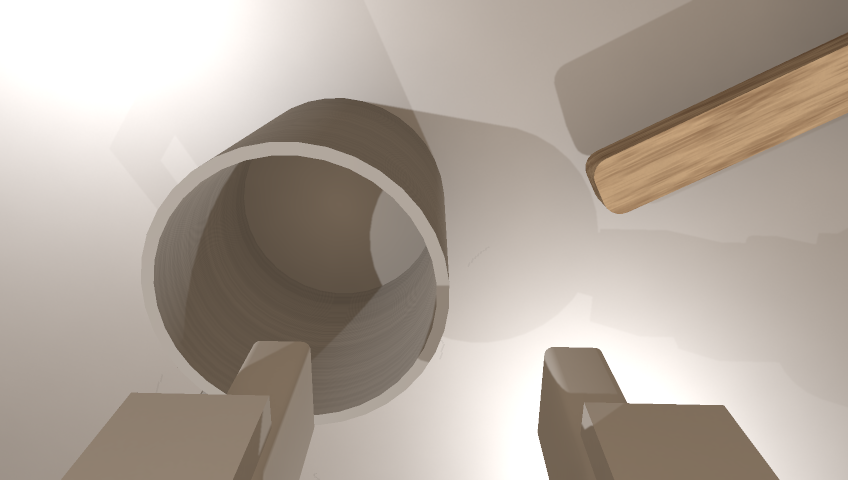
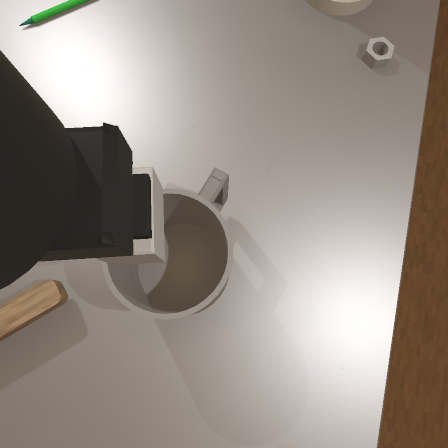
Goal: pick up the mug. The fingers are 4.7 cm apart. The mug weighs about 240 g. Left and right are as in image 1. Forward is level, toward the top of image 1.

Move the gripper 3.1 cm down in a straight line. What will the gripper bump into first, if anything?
Nothing
